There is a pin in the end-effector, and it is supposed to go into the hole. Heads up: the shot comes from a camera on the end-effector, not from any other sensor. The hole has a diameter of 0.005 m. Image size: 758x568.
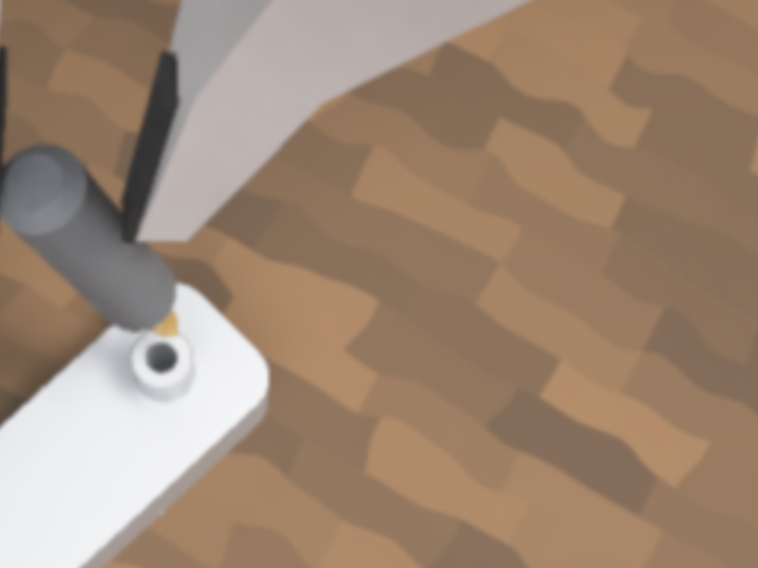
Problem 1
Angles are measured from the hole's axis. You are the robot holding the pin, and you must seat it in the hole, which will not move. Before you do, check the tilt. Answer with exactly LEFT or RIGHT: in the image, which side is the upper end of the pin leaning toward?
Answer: LEFT
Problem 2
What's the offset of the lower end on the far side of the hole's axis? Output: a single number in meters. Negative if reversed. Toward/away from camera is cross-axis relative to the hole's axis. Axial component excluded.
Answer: +0.0010
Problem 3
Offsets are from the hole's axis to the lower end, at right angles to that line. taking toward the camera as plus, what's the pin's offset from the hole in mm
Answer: -1.0 mm
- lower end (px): [175, 334]
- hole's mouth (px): [161, 357]
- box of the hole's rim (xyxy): [144, 341, 178, 374]
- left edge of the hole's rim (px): [145, 360]
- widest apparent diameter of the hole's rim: 34 px
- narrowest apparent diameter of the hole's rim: 32 px
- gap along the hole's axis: 0.0068 m
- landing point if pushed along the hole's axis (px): [177, 347]
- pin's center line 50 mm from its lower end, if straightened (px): [153, 207]
